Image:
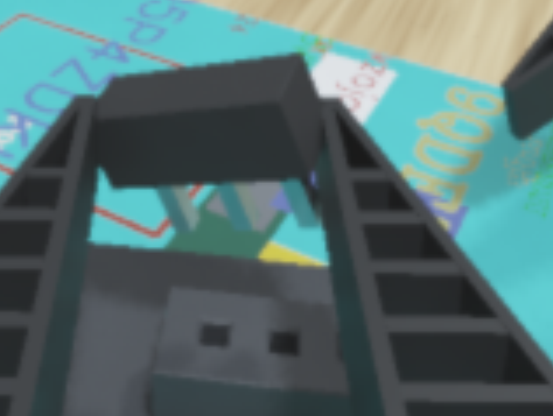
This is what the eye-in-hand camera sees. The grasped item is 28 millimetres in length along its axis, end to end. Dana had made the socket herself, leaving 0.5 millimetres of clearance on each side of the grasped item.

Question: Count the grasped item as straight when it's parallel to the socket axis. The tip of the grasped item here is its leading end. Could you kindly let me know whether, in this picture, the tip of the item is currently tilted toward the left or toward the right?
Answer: The tip is tilted toward the right.
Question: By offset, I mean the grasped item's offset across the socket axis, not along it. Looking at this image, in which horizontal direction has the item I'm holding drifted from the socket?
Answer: To the left.
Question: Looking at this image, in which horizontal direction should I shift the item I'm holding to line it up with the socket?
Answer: To the right.
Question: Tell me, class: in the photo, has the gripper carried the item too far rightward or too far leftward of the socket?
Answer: It has carried it too far leftward.
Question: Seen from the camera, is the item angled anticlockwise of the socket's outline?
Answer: No
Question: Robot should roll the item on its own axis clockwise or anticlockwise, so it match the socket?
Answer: anticlockwise
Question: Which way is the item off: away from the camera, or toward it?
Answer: away
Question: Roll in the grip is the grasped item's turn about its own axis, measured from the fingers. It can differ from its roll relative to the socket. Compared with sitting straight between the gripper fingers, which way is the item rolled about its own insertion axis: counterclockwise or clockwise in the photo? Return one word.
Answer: clockwise
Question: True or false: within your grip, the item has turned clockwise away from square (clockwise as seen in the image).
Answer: True
